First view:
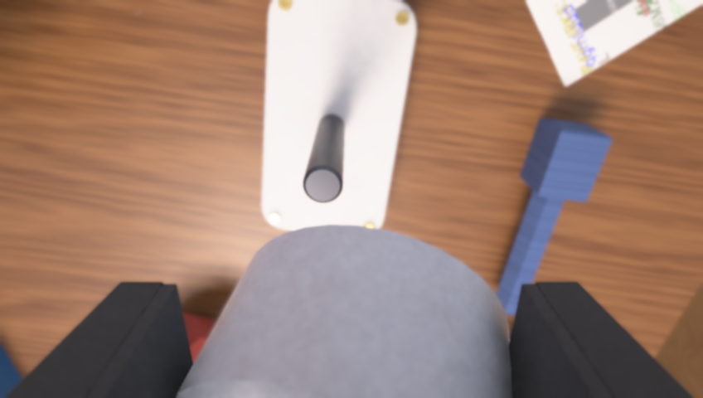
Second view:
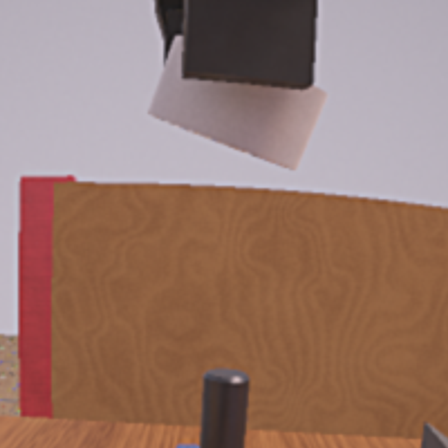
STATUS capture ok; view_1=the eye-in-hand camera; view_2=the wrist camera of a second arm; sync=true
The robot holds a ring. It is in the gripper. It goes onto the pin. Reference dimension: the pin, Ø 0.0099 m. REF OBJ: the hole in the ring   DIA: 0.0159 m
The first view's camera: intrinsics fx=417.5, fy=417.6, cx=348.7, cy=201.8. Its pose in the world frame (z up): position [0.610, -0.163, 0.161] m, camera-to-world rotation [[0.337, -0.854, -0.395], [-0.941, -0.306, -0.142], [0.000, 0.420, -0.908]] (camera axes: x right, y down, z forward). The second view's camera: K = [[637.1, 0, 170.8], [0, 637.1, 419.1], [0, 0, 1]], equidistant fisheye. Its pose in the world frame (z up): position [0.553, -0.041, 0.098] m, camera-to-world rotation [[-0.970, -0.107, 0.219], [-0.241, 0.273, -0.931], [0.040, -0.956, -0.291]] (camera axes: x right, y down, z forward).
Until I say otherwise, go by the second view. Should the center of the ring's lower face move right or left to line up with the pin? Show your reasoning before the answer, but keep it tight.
Leading end at [222, 139], pin at [226, 372]
Gap along the axis ≈ 49.2 mm
Pushed straight on, it lands at [211, 363]
Its miss has a component of 16.0 px left
Scale that way ≈ 4.65 px/mm
Offset = 16.0 / 4.65 = 3.4 mm
Final answer: right

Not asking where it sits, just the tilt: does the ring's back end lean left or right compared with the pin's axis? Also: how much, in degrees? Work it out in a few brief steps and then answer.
Leading end at [222, 139]
10 mm back along its center line: [239, 97]
If it were straight, that would be at [224, 95]
The difference has a component of 15.2 px right
At about 4.73 px/mm, that's 15.2 / 4.73 = 3.2 mm
Its back end leans asin(3.2 / 10) = 19° that way, so its leading end points left
Final answer: right, 19°

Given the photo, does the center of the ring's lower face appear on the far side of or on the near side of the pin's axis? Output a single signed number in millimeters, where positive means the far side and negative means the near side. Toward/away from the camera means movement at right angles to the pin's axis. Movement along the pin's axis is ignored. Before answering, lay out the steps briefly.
The second view: leading end at [222, 139], pin at [226, 372]
The first view: leading end at [369, 318], pin at [322, 185]
Let g be the gap along the axis, d the offset away from the second view's camera, and s the offset to the right in the second view
s ≈ -3.4 mm
In the second view it looks 49.8 mm out along the axis: 0.98 g + 0.22 d = 49.8
In the first view it looks 8.5 mm across the axis (right is positive): 1.0 d - 0.02 s = 8.5
Solving: g = 48.9 mm, d = 8.4 mm
Final answer: 8.4

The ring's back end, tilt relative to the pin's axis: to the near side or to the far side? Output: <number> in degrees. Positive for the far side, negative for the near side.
-11

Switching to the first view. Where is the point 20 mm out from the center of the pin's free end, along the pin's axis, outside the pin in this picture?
[316, 225]

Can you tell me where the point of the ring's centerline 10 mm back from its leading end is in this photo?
[351, 393]

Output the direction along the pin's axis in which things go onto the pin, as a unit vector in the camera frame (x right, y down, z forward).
[0.00, -0.42, 0.91]

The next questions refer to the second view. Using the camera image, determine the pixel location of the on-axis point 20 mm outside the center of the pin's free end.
[232, 277]

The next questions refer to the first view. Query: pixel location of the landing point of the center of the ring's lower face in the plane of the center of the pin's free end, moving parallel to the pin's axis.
[360, 178]
